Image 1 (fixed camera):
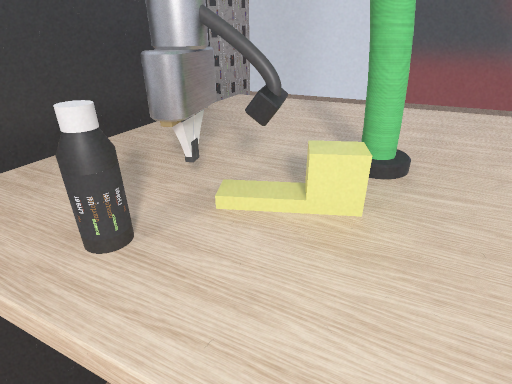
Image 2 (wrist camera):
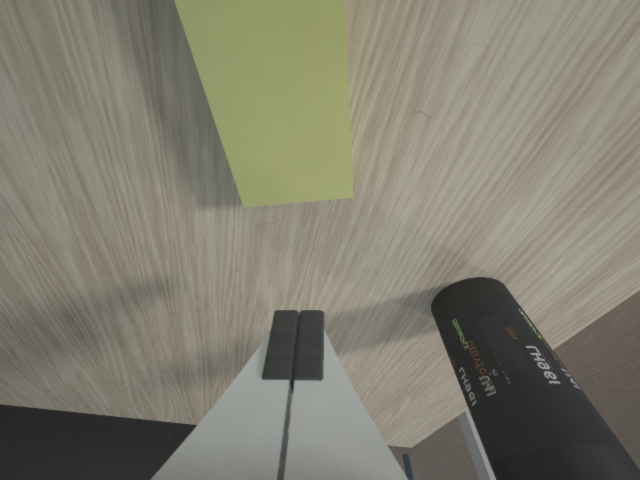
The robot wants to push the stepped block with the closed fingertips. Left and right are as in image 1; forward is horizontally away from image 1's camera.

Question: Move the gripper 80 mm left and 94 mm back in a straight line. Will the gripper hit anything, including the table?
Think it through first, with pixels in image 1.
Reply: Path of the gripper's tip: (192, 159) to (82, 198)
Height above the table: 50 mm to 50 mm
After 49 mm, the body of the gripper hits the bottle at (98, 126).
Answer: Yes
